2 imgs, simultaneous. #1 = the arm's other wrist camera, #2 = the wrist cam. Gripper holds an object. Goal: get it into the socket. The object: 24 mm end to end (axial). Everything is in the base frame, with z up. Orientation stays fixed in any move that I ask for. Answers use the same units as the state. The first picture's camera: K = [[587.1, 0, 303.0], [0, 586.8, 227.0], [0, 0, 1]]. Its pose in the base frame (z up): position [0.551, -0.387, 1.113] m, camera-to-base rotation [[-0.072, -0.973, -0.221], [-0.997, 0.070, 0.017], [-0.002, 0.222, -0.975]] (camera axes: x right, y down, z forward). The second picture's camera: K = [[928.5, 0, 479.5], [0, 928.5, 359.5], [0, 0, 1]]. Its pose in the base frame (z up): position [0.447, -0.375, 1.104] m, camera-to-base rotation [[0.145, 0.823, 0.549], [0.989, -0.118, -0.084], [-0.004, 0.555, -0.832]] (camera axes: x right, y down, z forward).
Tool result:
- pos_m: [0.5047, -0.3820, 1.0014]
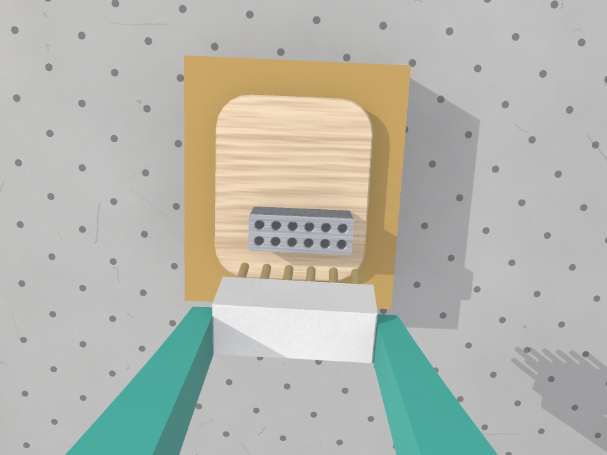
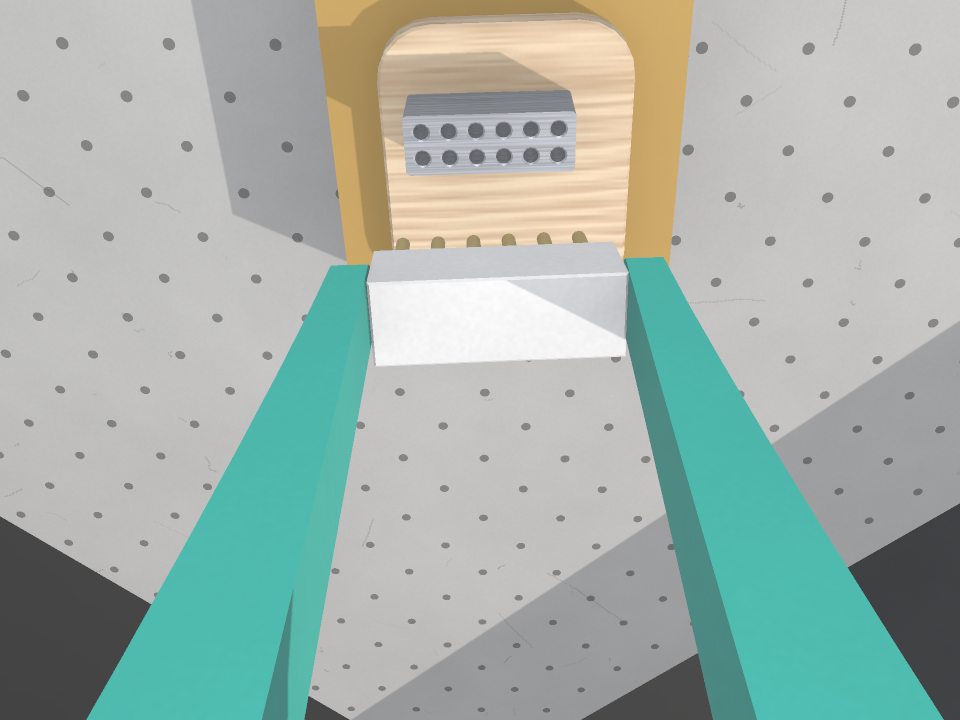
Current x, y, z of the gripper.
[0.5047, -0.3820, 1.0014]

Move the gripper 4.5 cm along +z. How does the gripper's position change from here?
[0.0000, 0.0000, 0.0450]

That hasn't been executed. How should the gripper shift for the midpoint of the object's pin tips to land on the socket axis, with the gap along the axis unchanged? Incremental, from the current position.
[-0.0002, 0.0000, 0.0000]
